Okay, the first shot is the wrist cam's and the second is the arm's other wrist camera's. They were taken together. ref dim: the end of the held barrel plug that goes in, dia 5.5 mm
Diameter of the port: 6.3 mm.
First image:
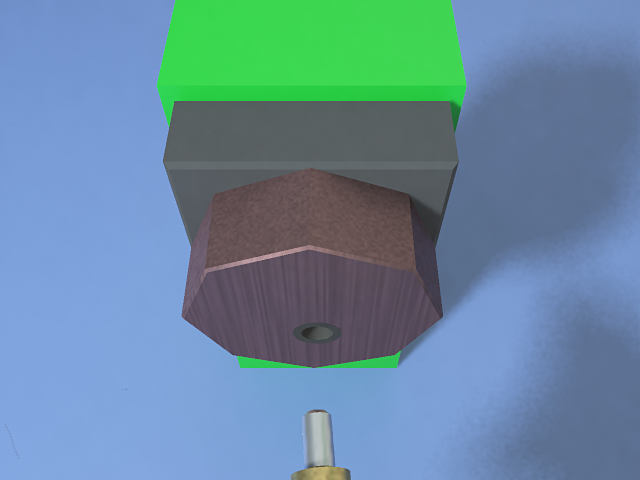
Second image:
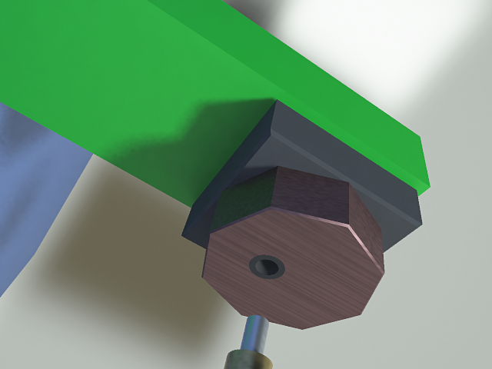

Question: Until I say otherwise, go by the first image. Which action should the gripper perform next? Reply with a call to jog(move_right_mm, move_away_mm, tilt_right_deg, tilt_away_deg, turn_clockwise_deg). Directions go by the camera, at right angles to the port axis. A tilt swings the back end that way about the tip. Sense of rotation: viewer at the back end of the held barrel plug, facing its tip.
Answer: jog(0.0, 0.1, -4, 0, 0)
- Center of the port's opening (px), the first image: (317, 333)
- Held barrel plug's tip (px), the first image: (316, 412)
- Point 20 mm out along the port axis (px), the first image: (316, 433)
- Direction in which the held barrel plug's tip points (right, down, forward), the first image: [-0.07, -0.83, 0.56]
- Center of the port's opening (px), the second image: (266, 267)
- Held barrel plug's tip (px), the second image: (258, 318)
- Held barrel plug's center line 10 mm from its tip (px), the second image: (250, 357)
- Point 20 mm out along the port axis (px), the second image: (256, 332)
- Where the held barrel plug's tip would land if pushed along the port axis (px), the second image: (267, 267)
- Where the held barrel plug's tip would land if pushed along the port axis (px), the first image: (317, 333)
